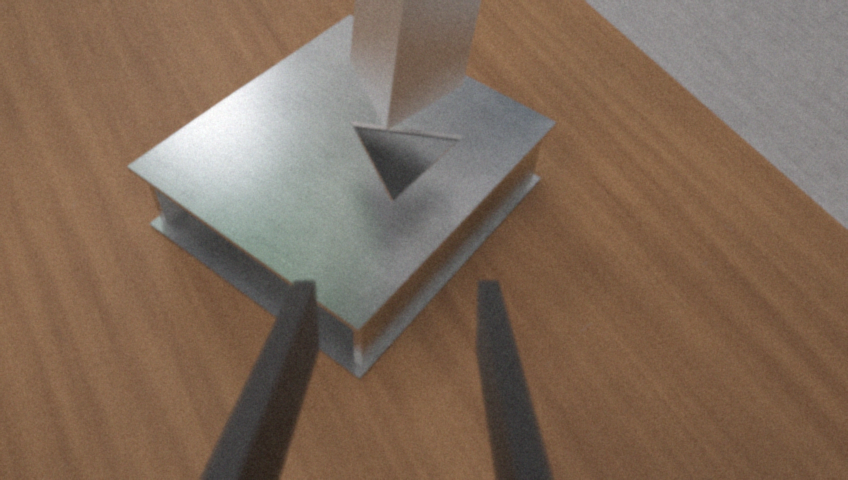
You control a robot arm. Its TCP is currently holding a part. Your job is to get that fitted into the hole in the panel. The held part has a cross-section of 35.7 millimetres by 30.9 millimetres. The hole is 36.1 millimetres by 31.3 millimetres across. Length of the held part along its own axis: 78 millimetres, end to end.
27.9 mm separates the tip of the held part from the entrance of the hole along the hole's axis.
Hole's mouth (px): (402, 151)
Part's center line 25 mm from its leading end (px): (411, 14)
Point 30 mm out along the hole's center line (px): (405, 80)
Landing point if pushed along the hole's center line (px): (397, 156)
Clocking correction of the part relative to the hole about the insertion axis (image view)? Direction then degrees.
CCW 4 deg
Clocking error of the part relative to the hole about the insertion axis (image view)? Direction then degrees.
CW 4 deg
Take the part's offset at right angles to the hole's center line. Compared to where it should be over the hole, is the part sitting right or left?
left
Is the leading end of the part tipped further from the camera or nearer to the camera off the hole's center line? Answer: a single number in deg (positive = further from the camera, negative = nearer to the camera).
-6
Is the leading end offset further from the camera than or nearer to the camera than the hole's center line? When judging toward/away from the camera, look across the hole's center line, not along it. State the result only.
Nearer
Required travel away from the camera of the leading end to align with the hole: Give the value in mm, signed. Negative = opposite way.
+2.3
